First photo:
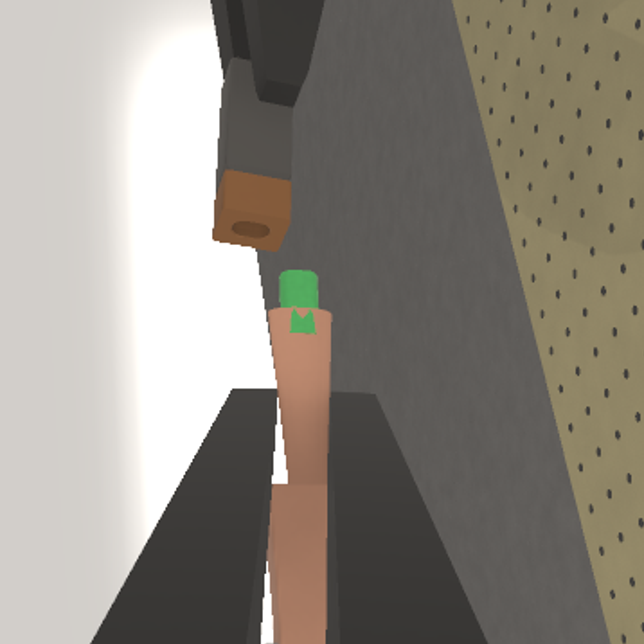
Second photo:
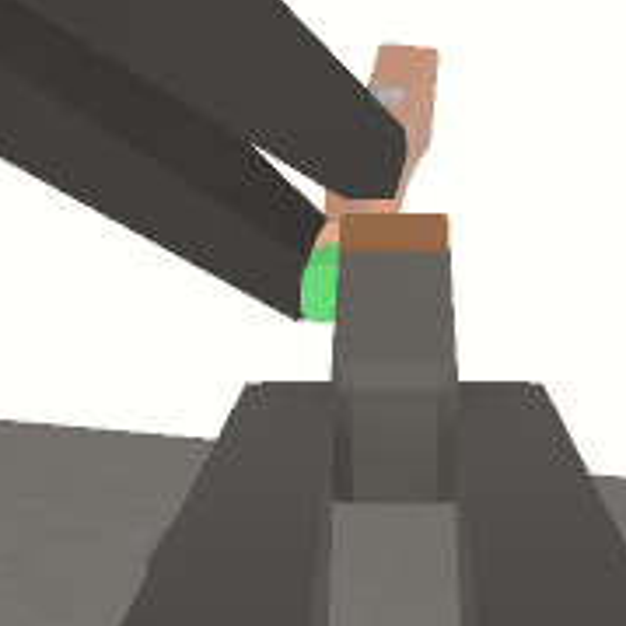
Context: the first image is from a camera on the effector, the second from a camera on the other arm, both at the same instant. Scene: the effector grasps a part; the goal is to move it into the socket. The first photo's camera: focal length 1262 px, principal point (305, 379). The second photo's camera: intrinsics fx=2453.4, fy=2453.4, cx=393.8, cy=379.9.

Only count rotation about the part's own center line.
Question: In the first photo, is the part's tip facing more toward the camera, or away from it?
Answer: Away
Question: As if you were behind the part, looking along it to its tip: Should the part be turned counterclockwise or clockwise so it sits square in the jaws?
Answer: Counterclockwise
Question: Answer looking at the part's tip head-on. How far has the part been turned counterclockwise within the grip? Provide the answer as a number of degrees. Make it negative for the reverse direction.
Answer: 9.7
